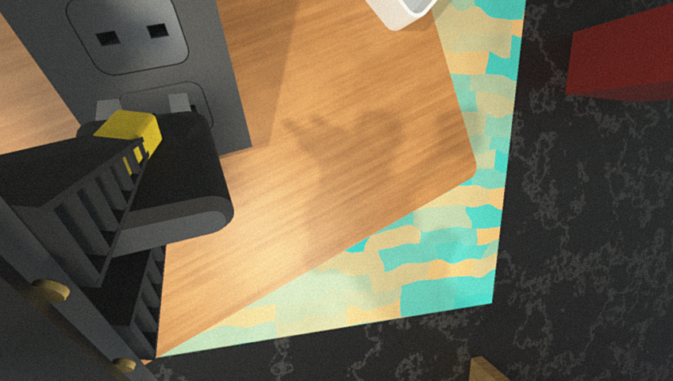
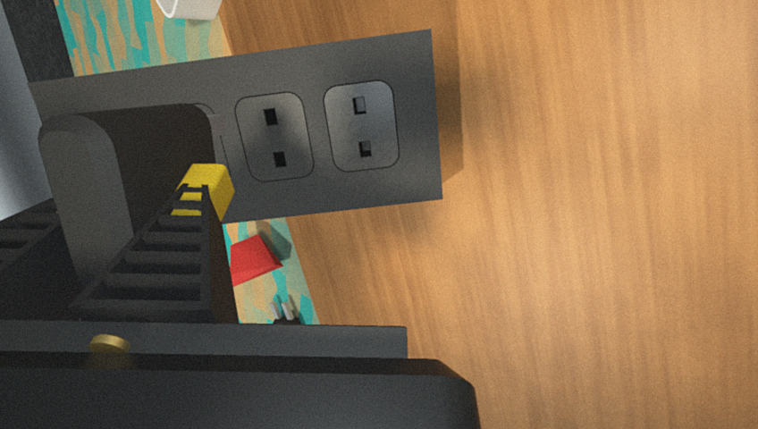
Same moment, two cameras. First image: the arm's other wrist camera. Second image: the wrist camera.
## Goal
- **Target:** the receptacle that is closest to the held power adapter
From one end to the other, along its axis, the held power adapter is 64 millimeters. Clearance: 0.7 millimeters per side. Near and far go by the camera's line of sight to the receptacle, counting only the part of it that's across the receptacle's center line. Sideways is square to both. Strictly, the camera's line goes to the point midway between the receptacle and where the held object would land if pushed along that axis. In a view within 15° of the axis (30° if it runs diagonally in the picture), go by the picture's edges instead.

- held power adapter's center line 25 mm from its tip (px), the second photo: (187, 171)
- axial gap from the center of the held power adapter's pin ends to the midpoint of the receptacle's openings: 63.9 mm
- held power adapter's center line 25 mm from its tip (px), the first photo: (148, 141)
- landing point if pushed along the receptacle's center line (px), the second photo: (274, 133)
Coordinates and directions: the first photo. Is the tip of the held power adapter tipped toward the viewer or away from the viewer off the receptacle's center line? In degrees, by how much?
0 degrees
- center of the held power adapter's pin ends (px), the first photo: (145, 100)
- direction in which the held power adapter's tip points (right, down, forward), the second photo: [0.01, -0.33, 0.94]
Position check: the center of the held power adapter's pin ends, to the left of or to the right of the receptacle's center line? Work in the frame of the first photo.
right
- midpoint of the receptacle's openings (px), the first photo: (133, 34)
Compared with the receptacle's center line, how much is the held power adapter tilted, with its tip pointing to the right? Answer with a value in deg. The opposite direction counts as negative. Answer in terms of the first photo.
0
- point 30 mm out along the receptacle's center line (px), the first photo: (134, 61)
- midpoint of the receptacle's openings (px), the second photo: (275, 138)
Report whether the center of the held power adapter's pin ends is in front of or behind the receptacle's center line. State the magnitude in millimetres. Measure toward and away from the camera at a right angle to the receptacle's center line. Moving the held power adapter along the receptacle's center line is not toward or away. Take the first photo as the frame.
1.0 mm in front
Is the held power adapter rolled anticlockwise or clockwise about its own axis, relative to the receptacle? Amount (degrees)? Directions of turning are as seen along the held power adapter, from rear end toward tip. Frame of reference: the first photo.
8 degrees clockwise
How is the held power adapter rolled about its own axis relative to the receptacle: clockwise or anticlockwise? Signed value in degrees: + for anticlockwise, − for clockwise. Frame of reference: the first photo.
-8
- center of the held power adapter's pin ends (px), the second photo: (223, 155)
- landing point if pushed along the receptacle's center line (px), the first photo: (139, 33)
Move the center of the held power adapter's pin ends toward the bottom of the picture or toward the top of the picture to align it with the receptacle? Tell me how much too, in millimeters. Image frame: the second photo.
2.7 mm down
